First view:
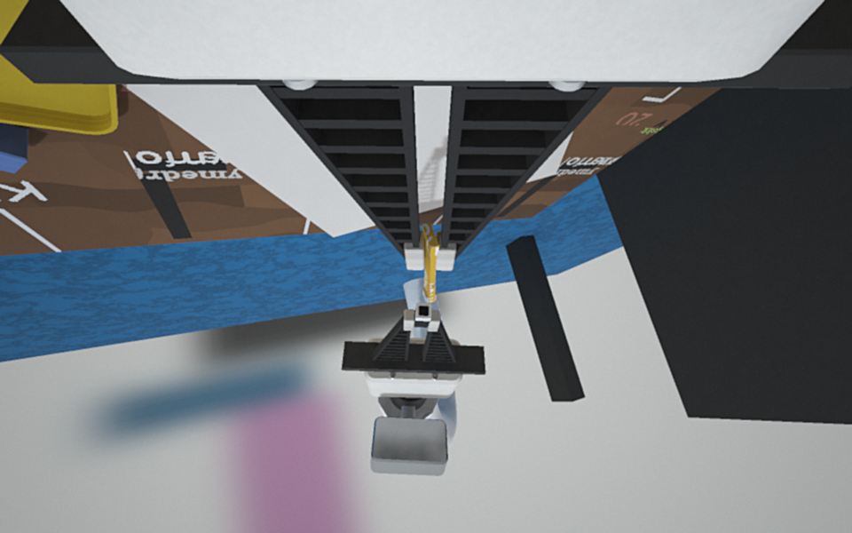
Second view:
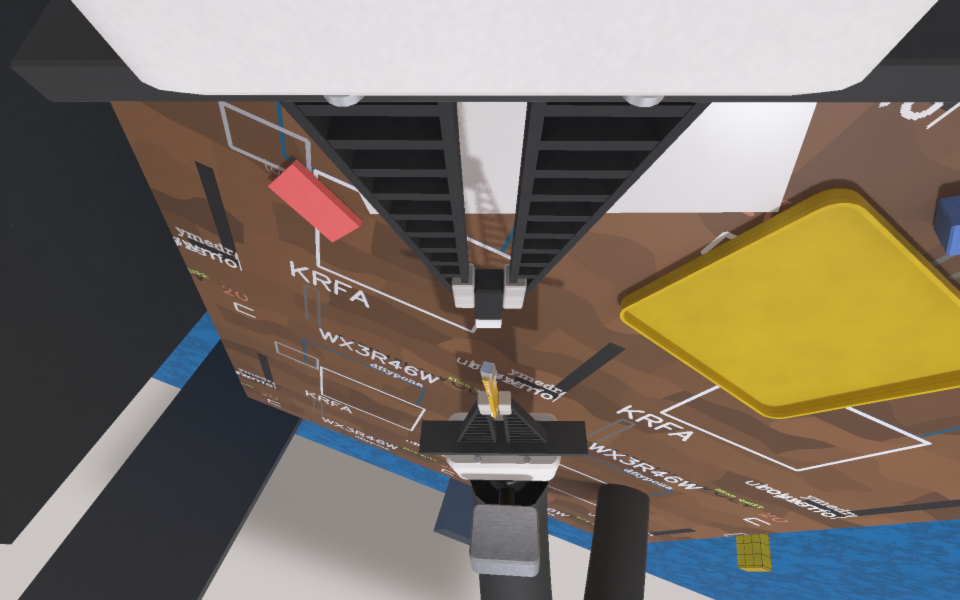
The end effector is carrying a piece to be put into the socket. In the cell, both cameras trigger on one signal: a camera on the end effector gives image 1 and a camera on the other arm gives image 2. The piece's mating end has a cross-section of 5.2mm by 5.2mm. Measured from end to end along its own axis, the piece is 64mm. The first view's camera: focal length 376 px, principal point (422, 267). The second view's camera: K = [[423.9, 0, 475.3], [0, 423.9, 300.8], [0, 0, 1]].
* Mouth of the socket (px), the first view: (423, 310)
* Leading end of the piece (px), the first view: (429, 296)
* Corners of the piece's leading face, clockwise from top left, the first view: (422, 293), (433, 290), (436, 300), (426, 303)
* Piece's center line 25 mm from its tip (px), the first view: (429, 278)
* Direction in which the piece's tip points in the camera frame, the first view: [0.01, 0.38, 0.93]
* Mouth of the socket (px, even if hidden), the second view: (488, 316)
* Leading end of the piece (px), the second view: (487, 367)
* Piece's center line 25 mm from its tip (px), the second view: (491, 386)
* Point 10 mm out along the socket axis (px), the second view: (488, 329)
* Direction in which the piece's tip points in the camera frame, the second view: [-0.10, -0.50, -0.86]
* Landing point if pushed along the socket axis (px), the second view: (488, 326)
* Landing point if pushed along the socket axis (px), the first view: (423, 317)
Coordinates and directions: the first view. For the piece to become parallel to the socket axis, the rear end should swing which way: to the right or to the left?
Right
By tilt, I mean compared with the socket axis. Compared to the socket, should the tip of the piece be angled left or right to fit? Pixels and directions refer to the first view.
Left.
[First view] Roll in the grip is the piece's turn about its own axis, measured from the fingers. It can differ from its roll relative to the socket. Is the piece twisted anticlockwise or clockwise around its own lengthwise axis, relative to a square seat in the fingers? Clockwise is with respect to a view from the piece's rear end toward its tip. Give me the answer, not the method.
Anticlockwise
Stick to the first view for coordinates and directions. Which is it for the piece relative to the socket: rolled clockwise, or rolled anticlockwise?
Anticlockwise
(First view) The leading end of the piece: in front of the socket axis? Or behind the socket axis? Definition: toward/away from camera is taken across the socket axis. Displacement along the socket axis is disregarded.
In front
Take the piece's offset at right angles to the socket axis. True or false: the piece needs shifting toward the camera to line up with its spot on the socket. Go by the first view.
False
